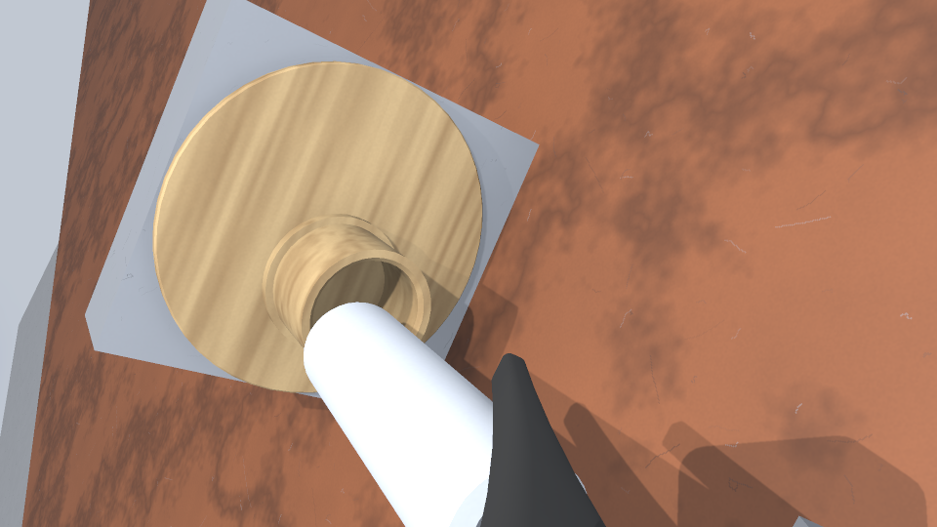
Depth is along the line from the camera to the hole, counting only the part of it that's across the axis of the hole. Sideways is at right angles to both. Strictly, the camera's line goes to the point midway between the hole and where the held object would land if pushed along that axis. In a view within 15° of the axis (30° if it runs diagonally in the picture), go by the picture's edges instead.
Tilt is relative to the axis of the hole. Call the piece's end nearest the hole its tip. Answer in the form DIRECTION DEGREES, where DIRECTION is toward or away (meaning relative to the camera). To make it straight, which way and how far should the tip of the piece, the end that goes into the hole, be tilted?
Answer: toward 9
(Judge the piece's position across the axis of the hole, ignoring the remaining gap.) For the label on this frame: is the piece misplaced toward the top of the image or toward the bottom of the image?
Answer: Bottom
